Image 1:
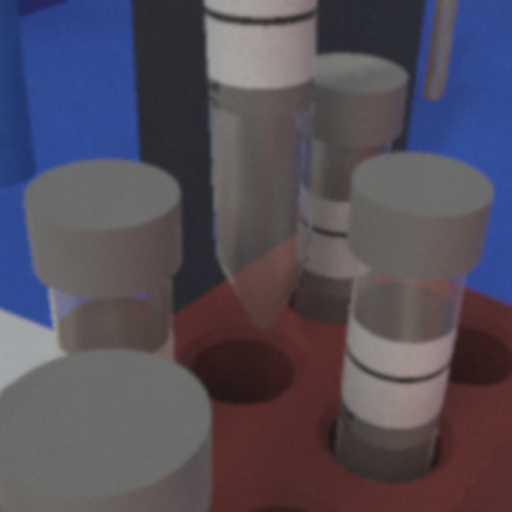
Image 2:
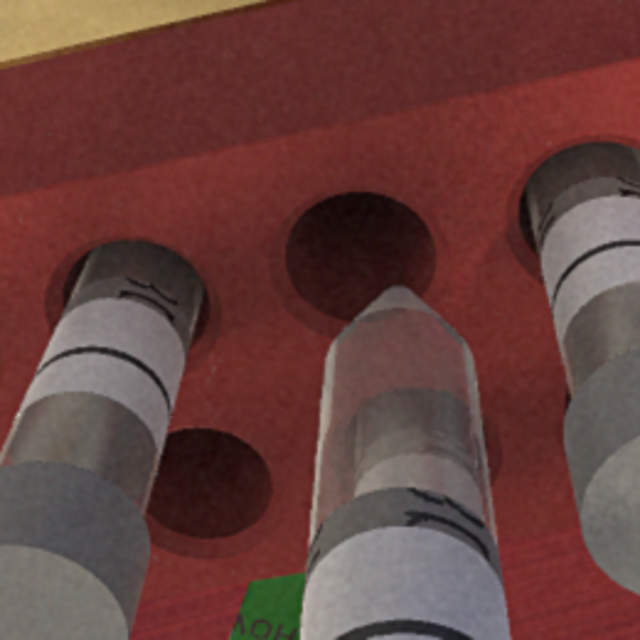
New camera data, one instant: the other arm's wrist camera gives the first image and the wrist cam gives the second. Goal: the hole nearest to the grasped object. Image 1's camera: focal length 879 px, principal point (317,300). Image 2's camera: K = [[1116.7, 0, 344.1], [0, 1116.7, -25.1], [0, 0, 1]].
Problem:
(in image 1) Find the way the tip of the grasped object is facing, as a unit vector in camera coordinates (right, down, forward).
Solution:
[-0.02, 0.85, 0.52]

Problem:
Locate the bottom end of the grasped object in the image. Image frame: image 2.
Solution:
(398,301)

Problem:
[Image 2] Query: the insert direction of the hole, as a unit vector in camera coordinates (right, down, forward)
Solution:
[0.04, -0.33, 0.94]

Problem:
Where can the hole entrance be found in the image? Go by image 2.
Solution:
(360,266)

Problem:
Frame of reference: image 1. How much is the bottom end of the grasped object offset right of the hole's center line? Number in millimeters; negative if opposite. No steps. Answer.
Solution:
4

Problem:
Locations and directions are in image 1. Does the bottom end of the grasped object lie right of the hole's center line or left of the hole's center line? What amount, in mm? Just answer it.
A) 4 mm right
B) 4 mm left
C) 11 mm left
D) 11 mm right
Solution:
A

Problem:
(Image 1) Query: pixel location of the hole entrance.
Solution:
(242,362)

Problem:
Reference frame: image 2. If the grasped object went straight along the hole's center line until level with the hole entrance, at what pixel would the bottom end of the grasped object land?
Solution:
(397,267)

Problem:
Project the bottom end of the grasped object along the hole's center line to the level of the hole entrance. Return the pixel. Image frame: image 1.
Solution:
(263,353)

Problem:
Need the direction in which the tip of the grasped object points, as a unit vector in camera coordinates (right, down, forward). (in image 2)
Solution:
[0.04, -0.26, 0.96]

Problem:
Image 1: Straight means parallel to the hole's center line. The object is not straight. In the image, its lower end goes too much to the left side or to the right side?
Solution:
right

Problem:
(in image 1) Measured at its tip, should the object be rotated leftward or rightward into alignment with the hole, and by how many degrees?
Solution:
Leftward, 2°

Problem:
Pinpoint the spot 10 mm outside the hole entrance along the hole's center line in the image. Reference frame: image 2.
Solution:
(358,311)

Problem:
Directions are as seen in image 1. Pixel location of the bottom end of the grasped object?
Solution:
(264,322)

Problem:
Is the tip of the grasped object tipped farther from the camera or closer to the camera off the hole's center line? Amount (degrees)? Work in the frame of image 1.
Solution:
3 degrees closer

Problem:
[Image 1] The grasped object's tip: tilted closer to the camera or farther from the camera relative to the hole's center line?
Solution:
closer

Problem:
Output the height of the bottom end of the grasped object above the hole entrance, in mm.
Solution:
8

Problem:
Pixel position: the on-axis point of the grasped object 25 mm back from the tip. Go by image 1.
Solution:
(263,205)

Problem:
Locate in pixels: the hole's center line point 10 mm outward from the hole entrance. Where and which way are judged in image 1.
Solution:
(243,321)

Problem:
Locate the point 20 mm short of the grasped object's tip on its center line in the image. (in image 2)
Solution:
(400,398)

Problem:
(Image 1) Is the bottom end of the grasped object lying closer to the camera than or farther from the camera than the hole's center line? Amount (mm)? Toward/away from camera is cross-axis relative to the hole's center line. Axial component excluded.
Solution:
3 mm farther

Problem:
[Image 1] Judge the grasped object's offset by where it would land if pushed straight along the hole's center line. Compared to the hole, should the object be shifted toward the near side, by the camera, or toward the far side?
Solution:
Toward the near side, 3 mm.
